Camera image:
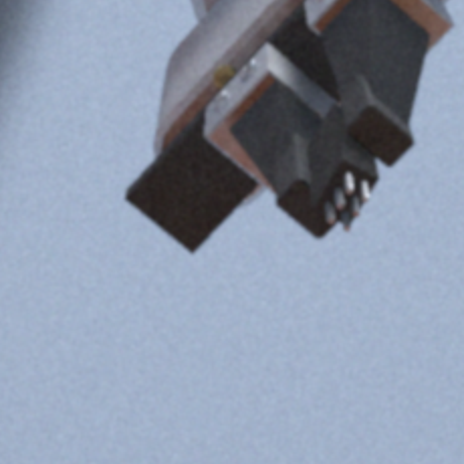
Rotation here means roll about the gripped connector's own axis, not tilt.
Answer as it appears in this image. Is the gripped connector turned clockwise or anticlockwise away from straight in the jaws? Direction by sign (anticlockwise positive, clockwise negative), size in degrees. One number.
13

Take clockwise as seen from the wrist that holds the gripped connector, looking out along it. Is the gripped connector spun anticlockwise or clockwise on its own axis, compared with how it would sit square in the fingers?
clockwise

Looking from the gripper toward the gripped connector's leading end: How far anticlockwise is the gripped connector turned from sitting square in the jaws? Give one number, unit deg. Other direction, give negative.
-13
